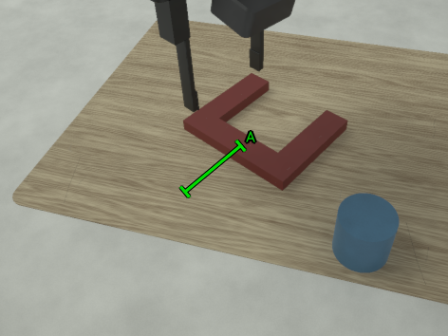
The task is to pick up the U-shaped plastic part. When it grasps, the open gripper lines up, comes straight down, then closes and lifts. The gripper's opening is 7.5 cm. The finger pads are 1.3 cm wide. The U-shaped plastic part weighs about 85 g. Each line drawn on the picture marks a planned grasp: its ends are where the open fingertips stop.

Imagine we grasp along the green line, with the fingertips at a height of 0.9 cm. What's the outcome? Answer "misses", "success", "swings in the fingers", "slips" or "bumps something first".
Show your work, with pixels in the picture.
Open fingertips: (184, 191) and (240, 145)
Way in: a finger hits the U-shaped plastic part at (236, 140).
Answer: bumps something first
